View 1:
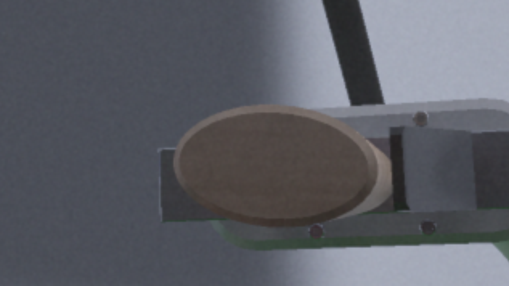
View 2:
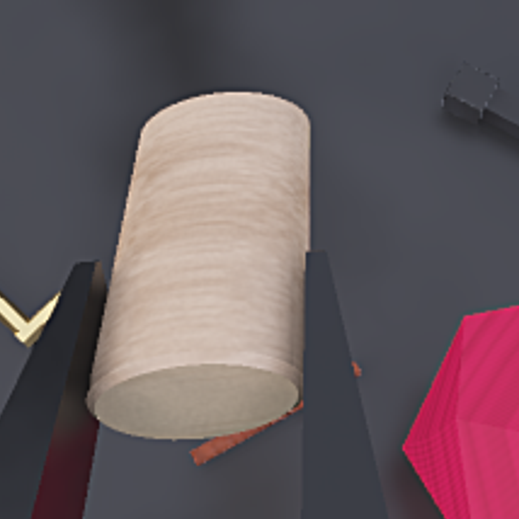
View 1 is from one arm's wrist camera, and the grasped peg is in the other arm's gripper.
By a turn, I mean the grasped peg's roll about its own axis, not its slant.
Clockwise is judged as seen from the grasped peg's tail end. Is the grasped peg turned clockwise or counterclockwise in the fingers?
Counterclockwise
